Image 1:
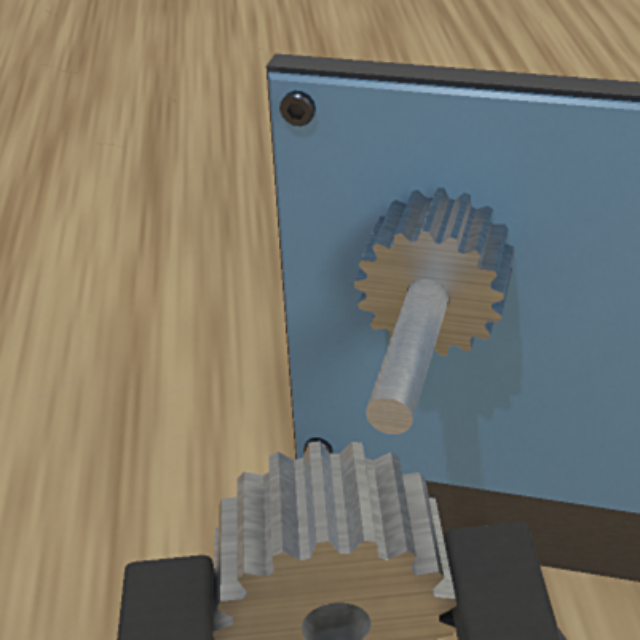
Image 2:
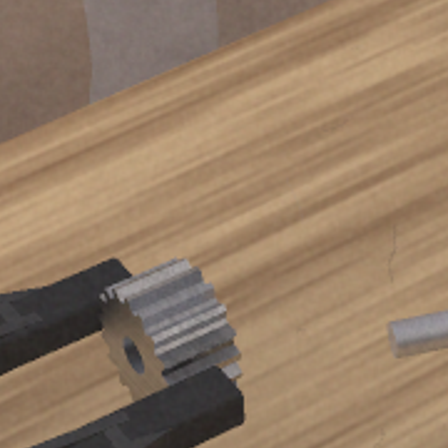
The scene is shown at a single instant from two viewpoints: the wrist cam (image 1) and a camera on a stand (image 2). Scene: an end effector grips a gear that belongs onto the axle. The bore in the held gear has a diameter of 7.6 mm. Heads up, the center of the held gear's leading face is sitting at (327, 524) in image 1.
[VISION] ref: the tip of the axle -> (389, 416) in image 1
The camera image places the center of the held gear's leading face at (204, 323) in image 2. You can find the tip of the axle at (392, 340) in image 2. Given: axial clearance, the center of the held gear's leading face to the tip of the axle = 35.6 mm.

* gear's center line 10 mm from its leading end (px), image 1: (333, 590)
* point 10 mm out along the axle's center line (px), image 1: (374, 462)
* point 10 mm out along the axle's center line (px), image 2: (341, 350)
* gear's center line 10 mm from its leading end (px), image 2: (156, 345)
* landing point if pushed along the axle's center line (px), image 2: (391, 286)
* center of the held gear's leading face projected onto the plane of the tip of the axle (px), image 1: (390, 342)

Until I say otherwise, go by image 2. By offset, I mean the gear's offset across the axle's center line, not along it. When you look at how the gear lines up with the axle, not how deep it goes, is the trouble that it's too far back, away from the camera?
No

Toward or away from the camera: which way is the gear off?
Toward the camera

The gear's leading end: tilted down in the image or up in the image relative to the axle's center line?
up

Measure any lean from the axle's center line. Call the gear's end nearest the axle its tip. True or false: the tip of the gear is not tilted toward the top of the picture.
False

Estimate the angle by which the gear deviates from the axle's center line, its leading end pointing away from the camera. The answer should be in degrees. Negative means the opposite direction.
14.1

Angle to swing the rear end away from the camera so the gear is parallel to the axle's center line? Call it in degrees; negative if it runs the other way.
14.1

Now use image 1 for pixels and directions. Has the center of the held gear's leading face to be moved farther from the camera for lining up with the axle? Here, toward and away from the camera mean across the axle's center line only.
yes

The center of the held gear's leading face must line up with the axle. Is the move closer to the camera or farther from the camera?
farther

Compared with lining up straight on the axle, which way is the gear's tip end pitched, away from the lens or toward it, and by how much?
Away from the lens, 5.5°
